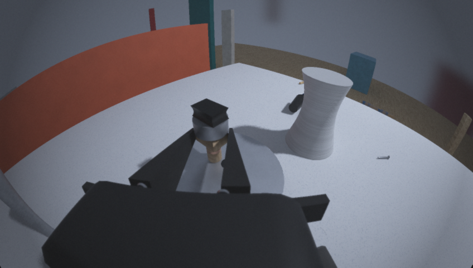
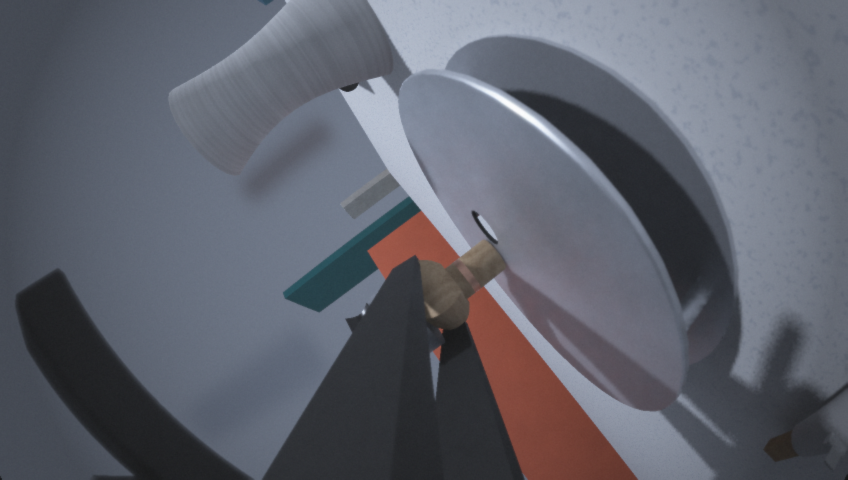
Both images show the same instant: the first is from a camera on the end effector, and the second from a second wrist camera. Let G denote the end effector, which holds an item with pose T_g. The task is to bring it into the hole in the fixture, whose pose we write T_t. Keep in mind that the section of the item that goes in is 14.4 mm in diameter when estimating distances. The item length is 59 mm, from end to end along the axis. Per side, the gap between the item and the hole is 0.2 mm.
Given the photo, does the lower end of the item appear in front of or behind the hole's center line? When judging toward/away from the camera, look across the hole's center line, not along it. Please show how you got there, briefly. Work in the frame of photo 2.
Photo 2: tip at [494, 253], hole at [484, 227]
Photo 1: tip at [214, 157], hole at [228, 163]
Let g be the gap along the axis, d the offset away from photo 2's camera, and s the offset downward in photo 2
s ≈ 9.8 mm
In photo 2 it looks 3.0 mm out along the axis: 0.98 g + 0.22 d - 0.01 s = 3.0
In photo 1 it looks 6.4 mm out along the axis: 0.67 g + 0.7 d - 0.25 s = 6.4
Solving: g = 0.4 mm, d = 12.2 mm
Answer: Behind

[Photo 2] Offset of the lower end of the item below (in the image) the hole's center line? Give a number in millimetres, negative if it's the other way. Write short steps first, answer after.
Tip at [494, 253], hole at [484, 227]
Gap along the axis ≈ 0.5 mm
Pushed straight in, it lands at [495, 253]
Its miss has a component of 26.8 px toward the bottom of the picture
Scale that way ≈ 2.73 px/mm
Offset = 26.8 / 2.73 = 9.8 mm
Answer: 9.8

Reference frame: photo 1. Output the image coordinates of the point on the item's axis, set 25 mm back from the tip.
[212, 138]

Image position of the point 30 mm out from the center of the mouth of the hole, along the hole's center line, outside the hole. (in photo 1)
[227, 140]

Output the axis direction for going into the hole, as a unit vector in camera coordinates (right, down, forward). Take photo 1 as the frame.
[0.00, 0.81, 0.59]

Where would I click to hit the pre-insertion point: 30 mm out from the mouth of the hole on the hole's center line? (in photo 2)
[414, 280]

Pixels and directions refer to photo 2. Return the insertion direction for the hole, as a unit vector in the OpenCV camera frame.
[0.80, -0.60, 0.05]

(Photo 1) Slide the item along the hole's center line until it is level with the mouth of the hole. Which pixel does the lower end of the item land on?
[214, 158]
